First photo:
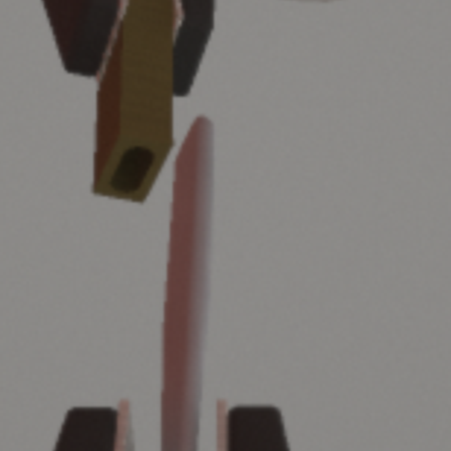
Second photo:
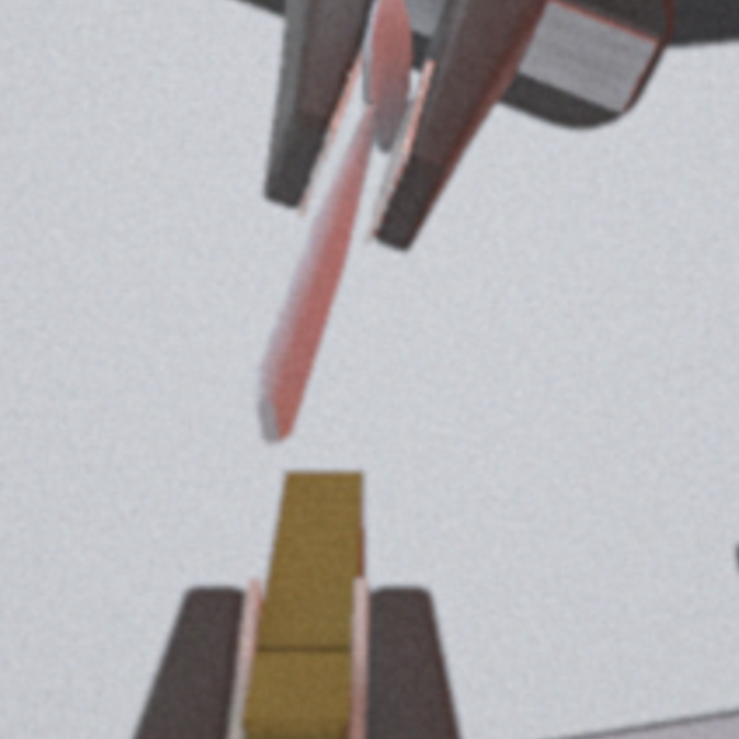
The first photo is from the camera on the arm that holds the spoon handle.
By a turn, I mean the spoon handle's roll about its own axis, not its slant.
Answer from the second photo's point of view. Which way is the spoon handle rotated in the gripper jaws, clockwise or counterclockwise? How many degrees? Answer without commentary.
26 degrees counterclockwise
